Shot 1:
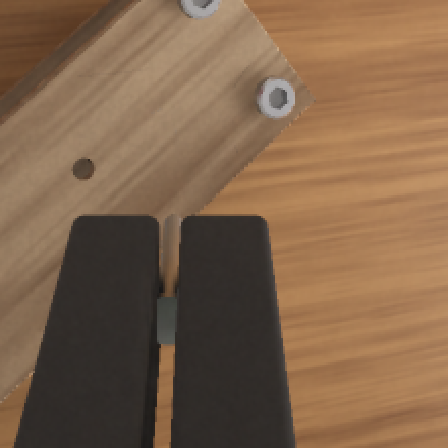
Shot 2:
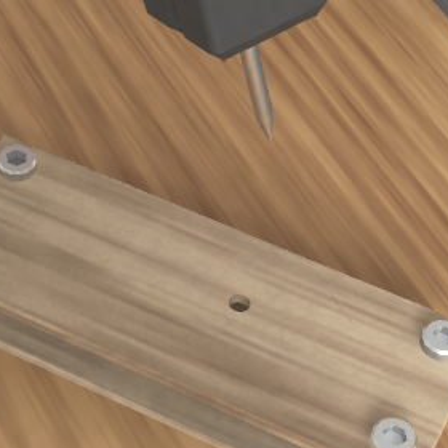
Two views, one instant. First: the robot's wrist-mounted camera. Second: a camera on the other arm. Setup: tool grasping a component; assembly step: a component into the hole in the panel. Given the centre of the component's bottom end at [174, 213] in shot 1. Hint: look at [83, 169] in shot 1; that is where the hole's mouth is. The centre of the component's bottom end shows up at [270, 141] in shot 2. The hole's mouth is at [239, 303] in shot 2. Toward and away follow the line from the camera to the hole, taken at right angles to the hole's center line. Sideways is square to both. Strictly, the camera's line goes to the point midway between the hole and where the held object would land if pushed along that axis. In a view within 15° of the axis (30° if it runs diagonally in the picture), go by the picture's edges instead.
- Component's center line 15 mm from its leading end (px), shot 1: [171, 265]
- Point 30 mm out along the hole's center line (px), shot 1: [162, 205]
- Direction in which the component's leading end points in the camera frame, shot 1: [0.00, -0.31, 0.95]
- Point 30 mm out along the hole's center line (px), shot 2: [269, 160]
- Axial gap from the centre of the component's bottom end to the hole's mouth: 34 mm
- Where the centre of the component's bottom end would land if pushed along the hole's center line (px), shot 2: [237, 304]
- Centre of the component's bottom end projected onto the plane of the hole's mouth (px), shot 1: [83, 171]
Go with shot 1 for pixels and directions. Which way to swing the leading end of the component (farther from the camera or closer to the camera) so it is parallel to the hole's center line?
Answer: Closer
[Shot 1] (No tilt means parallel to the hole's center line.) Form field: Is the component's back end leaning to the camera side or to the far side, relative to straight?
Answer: The back end leans 17° to the camera side.
